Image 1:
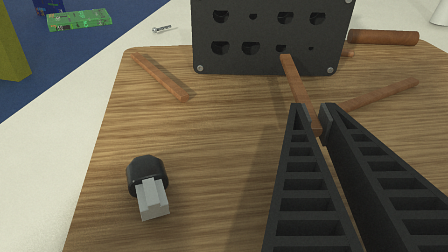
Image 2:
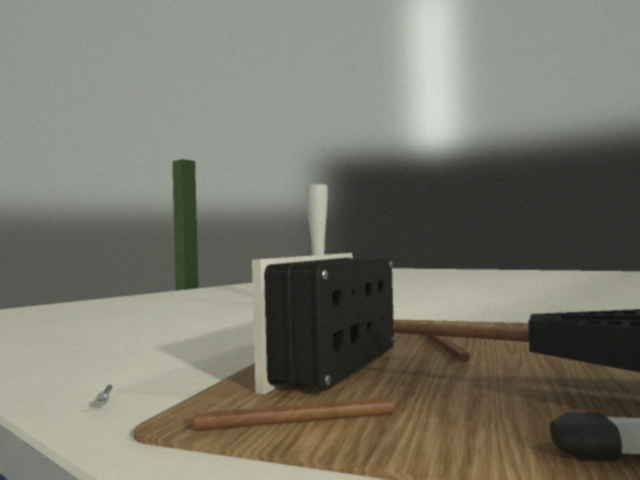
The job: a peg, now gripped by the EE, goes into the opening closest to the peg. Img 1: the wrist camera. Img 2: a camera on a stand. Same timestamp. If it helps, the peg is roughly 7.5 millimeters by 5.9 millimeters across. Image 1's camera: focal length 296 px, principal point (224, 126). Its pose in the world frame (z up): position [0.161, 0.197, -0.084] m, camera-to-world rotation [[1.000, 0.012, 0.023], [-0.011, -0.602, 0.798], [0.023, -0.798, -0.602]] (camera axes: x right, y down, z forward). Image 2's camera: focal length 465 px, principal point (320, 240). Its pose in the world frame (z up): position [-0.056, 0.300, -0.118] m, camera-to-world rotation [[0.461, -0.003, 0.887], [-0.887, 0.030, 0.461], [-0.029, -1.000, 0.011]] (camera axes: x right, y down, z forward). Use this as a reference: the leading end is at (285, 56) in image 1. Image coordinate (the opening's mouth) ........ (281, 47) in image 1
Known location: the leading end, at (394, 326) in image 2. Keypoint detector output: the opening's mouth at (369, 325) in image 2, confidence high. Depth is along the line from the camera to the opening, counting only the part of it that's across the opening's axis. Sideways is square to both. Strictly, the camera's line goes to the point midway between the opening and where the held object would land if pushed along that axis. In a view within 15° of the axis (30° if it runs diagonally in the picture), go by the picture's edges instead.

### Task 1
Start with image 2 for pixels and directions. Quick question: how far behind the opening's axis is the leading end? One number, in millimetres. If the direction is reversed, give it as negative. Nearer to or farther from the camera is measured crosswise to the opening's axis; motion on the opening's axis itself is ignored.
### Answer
0.0
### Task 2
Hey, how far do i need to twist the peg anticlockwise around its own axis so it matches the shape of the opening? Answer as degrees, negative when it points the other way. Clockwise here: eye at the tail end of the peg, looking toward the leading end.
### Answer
-2
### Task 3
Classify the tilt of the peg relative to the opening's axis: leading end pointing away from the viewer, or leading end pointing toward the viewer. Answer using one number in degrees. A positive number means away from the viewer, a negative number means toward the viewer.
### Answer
0
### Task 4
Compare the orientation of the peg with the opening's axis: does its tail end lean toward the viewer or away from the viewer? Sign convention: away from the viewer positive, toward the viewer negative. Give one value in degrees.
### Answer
0
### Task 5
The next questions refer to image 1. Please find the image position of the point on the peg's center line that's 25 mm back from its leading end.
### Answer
(291, 73)
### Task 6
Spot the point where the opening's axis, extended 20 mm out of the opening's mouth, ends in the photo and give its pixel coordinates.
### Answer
(285, 59)
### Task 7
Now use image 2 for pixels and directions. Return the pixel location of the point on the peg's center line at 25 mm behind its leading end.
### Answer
(436, 329)
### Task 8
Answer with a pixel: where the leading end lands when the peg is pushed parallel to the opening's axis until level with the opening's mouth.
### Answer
(369, 324)
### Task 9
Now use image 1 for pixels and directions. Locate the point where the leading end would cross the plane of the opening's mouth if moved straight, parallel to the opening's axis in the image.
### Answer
(281, 47)
